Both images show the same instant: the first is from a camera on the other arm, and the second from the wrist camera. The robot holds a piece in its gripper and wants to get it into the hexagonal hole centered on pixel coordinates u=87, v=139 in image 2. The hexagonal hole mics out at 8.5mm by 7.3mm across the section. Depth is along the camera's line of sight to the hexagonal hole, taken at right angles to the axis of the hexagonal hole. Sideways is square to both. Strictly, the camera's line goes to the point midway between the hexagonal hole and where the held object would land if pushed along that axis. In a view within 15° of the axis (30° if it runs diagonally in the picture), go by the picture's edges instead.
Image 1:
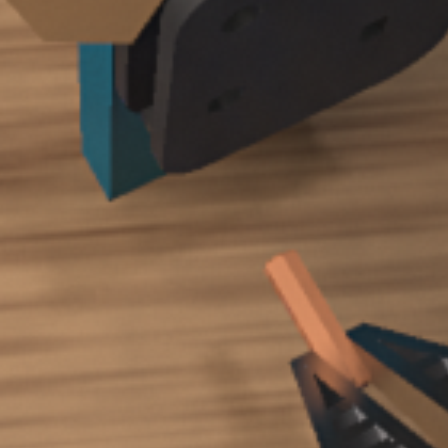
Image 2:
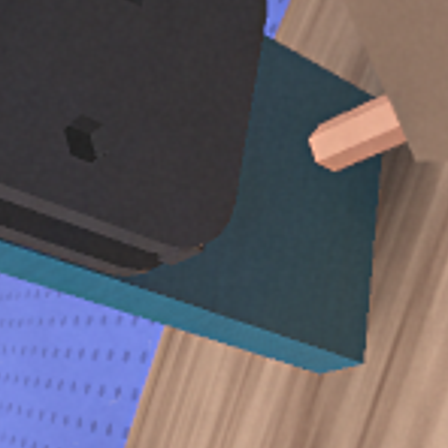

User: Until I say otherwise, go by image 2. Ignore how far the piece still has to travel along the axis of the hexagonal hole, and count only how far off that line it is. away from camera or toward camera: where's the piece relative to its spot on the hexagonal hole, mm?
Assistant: away from camera, 20 mm
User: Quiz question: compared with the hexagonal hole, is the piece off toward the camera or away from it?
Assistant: Away from it
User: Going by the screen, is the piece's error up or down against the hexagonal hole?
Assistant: The error is down on the screen.
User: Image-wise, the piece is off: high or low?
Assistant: Low
